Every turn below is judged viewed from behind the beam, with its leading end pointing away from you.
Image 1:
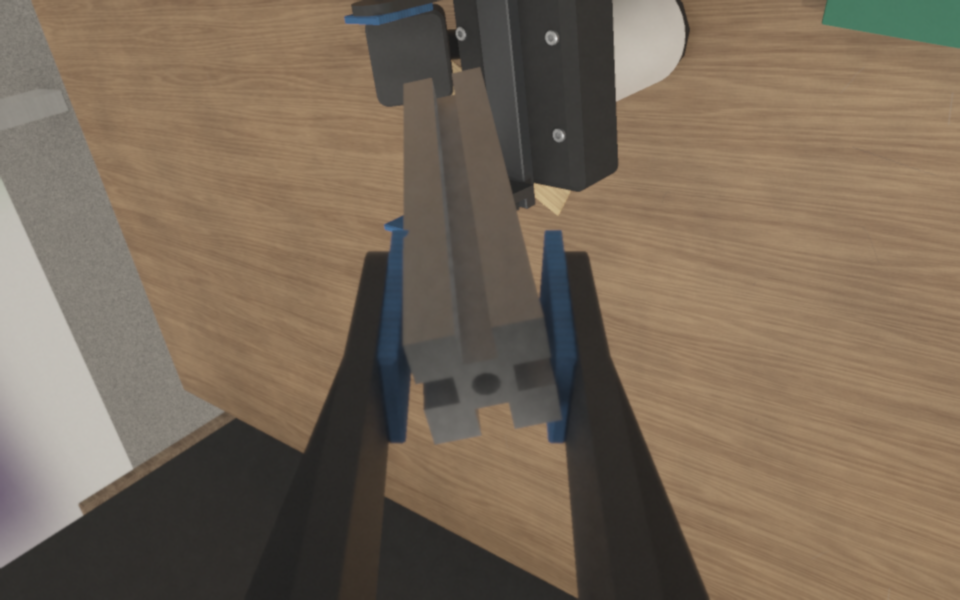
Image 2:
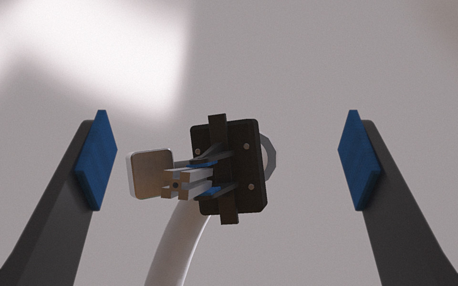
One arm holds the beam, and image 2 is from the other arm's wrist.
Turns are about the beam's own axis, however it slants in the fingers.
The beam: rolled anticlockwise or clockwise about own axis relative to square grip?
anticlockwise
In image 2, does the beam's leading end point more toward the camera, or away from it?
toward
